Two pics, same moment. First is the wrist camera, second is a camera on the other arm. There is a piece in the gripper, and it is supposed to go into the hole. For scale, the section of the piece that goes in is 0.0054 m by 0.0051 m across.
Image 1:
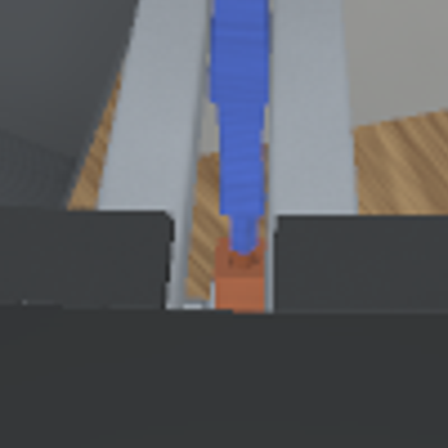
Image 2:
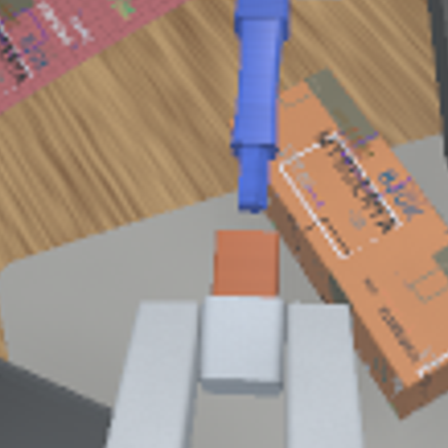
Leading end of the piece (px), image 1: (243, 244)
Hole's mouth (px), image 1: (243, 257)
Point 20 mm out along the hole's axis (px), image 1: (242, 183)
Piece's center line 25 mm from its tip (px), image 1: (241, 146)
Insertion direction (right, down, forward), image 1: [-0.04, 0.81, 0.58]
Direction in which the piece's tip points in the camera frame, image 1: [-0.04, 0.81, 0.58]
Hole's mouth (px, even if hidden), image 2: (249, 241)
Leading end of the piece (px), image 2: (251, 208)
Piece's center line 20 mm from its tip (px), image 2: (257, 108)
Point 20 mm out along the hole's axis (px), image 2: (255, 140)
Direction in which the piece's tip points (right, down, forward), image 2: [-0.04, 0.98, -0.21]
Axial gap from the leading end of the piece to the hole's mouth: 6 mm
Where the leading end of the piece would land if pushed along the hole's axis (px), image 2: (249, 237)
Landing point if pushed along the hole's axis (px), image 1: (243, 264)
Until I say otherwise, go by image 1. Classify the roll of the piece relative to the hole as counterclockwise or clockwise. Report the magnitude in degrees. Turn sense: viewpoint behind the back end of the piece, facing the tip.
Hard to tell from this view: somewhere between 8° clockwise and 44° counterclockwise. I'd look again from closer, or from another side.
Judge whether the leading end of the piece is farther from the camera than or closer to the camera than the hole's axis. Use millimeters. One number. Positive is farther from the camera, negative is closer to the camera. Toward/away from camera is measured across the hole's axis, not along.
-2
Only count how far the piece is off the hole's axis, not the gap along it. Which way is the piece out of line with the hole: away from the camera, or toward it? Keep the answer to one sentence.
It is out of line toward the camera.
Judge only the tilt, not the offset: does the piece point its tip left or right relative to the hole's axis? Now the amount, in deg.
0°
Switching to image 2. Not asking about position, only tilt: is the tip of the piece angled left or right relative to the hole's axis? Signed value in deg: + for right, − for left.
0
